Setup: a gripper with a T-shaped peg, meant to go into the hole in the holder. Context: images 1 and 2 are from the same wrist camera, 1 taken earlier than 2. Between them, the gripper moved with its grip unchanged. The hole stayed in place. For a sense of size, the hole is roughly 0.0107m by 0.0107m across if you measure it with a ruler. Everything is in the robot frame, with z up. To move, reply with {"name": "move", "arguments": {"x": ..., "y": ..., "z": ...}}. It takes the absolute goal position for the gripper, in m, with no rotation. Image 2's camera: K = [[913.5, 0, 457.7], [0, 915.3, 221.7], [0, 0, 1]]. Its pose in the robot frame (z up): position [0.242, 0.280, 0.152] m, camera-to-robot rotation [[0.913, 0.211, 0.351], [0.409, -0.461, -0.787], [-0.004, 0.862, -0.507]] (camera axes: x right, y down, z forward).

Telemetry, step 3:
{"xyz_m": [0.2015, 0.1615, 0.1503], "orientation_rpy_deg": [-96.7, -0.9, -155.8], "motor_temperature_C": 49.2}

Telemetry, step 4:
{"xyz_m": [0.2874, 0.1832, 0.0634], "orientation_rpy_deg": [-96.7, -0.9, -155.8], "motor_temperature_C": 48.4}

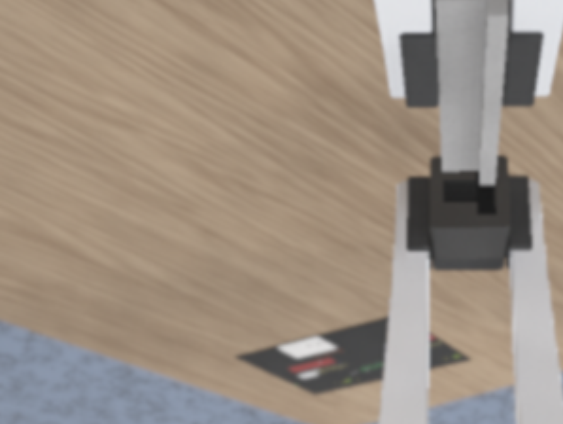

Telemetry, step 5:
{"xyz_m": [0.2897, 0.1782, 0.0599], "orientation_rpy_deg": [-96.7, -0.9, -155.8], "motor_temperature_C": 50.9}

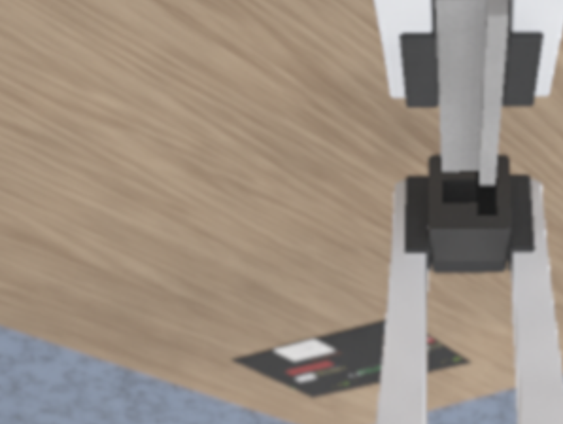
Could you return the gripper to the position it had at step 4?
{"name": "move", "arguments": {"x": 0.2874, "y": 0.1832, "z": 0.0634}}
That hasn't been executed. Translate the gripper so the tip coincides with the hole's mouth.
{"name": "move", "arguments": {"x": 0.2949, "y": 0.1676, "z": 0.0589}}
